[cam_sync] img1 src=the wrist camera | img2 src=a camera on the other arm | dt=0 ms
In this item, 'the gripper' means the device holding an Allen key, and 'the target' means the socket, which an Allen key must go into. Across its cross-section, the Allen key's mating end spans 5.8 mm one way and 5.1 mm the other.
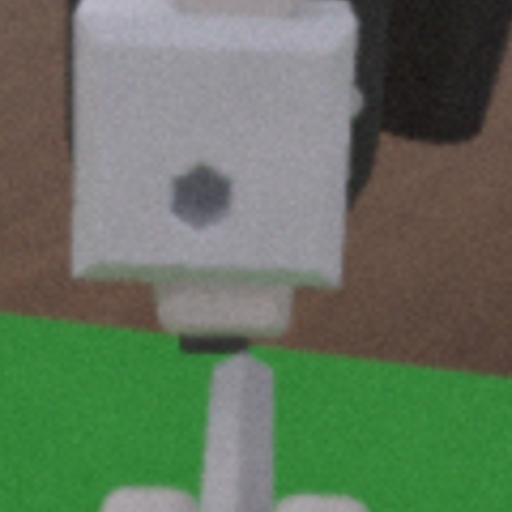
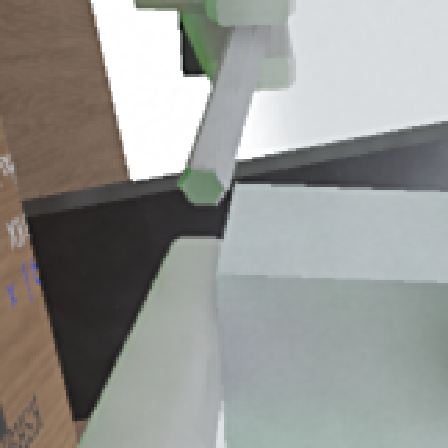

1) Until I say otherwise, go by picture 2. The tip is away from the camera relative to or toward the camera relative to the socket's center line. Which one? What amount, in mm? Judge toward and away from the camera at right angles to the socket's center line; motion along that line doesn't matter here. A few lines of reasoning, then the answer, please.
Picture 2: tip at (203, 187), socket at (318, 274)
Picture 1: tip at (242, 382), socket at (201, 199)
Let g be the gap along the axis, d the offset away from picture 2's camera, and s the offset to the right in picture 2
s ≈ -14.1 mm
In picture 2 it looks 8.6 mm out along the axis: 0.62 g - 0.78 d - 0.07 s = 8.6
In picture 1 it looks 4.2 mm across the axis (right is positive): -0.99 d - 0.16 s = 4.2
Solving: g = 9.8 mm, d = -2.0 mm
Answer: toward, 2.0 mm
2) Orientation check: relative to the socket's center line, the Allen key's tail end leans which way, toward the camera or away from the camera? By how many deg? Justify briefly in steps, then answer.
Tip at (203, 187)
30 mm back along its center line: (238, 68)
If it were straight, that would be at (234, 63)
The difference has a component of 4.3 px away from the camera
At about 6.57 px/mm, that's 4.3 / 6.57 = 0.7 mm
Its tail end leans asin(0.7 / 30) = 1° that way, so its tip points toward the camera
Answer: away, 1°
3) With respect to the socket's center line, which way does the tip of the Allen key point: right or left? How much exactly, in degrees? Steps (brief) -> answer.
Tip at (203, 187)
30 mm back along its center line: (238, 68)
If it were straight, that would be at (234, 63)
The difference has a component of 5.0 px right
At about 7.56 px/mm, that's 5.0 / 7.56 = 0.7 mm
Its tail end leans asin(0.7 / 30) = 1° that way, so its tip points left
Answer: left, 1°
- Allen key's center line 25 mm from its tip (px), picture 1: (237, 491)
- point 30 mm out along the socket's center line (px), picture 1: (197, 300)
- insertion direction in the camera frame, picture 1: [0.01, -0.38, 0.93]
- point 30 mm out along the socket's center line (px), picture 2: (332, 131)
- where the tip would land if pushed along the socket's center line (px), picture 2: (190, 238)
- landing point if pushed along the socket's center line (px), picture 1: (241, 346)
